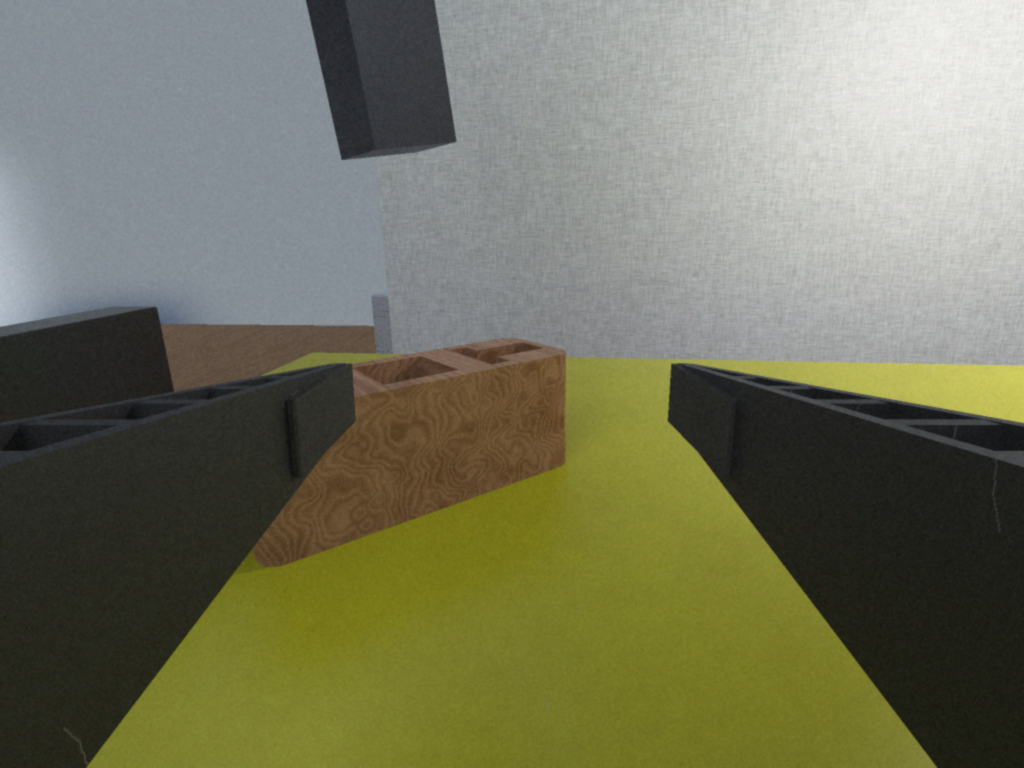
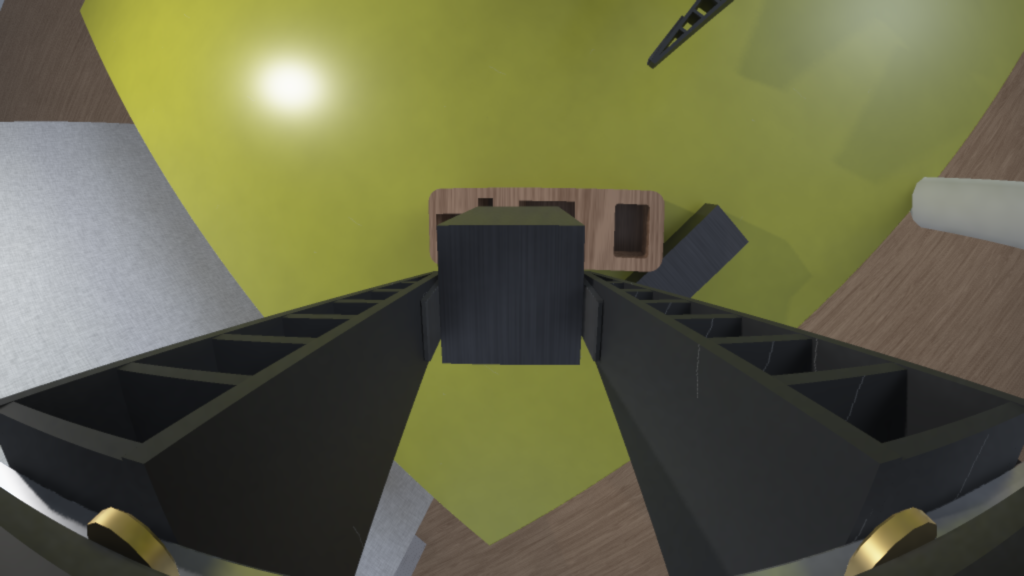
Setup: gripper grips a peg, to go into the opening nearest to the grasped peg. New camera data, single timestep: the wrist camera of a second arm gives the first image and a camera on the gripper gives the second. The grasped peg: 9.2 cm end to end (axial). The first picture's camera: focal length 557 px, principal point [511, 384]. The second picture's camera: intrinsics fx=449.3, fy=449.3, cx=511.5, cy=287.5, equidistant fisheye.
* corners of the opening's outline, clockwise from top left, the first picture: [351, 368], [421, 355], [458, 369], [383, 384]
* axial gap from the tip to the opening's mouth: 93 mm
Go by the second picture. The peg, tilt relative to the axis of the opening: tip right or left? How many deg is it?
left, 7°
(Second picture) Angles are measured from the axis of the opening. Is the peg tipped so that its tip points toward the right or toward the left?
Its tip points toward the left.
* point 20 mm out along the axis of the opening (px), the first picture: [400, 325]
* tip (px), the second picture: [517, 246]
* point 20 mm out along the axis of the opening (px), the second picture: [543, 231]
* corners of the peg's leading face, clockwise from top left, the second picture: [477, 206], [558, 206], [557, 285], [478, 285]
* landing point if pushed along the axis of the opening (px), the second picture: [538, 228]
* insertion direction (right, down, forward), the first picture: [0.02, 0.96, 0.28]
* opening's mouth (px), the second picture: [546, 228]
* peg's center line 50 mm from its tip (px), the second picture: [514, 266]
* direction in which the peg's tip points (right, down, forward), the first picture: [0.13, 0.93, 0.35]
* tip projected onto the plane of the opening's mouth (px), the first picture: [414, 367]
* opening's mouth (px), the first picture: [404, 369]
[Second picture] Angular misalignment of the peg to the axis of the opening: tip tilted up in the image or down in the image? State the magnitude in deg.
up, 1°
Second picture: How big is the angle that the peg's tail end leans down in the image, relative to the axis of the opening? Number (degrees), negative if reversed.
1
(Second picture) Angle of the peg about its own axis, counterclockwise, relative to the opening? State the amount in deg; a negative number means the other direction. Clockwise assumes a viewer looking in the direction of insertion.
0
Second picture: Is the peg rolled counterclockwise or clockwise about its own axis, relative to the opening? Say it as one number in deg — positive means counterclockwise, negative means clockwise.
0
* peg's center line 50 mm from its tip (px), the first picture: [371, 11]
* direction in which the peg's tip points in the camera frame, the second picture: [0.03, -0.23, 0.97]
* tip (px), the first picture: [398, 151]
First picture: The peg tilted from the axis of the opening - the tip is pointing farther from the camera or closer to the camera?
farther
